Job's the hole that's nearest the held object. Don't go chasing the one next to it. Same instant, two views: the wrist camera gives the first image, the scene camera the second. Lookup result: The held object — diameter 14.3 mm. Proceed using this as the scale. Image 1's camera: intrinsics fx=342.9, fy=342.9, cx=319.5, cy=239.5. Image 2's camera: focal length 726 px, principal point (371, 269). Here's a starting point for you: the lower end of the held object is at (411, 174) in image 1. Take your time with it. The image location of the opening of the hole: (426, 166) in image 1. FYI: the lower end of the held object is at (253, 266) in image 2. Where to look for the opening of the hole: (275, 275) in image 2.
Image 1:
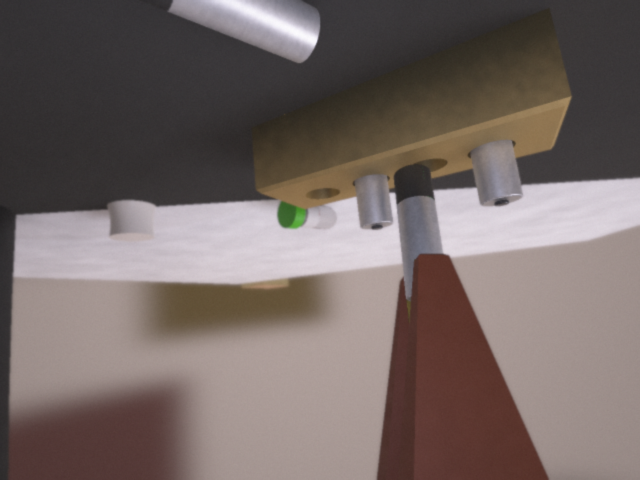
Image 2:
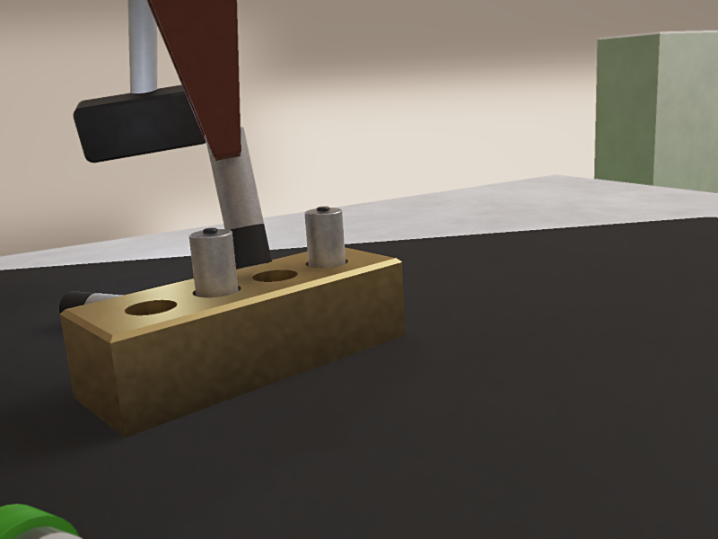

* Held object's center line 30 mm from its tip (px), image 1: (420, 243)
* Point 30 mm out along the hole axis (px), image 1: (438, 238)
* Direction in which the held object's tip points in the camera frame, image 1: [0.00, -0.91, 0.41]
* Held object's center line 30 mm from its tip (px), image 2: (235, 185)
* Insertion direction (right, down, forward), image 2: [0.05, 0.97, 0.25]
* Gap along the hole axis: 3.6 mm
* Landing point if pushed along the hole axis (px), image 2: (253, 275)
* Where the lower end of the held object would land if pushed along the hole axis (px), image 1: (410, 165)

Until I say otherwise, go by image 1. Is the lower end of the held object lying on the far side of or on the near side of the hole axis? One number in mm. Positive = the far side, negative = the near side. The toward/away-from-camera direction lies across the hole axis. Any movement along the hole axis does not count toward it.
-5.3

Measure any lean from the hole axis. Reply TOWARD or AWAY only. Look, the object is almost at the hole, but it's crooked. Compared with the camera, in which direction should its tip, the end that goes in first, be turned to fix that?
TOWARD

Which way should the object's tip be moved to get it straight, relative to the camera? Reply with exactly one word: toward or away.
toward
